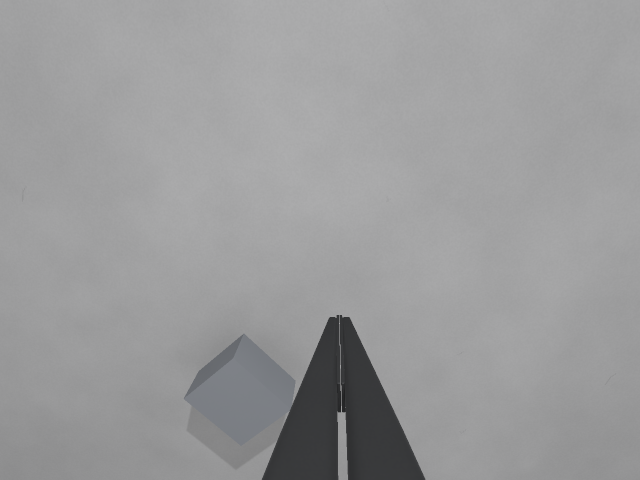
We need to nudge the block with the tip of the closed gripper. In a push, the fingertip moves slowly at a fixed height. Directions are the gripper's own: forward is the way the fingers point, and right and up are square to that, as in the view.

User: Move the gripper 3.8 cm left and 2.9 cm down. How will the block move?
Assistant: It slides along with almost no turn.

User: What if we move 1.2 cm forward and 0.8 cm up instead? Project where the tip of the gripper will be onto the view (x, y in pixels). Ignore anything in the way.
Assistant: (338, 294)

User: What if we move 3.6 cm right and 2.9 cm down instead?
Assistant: (429, 389)

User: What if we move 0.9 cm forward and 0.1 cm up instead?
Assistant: (339, 312)

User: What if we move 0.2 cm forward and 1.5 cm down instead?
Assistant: (340, 358)

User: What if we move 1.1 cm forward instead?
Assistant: (339, 312)
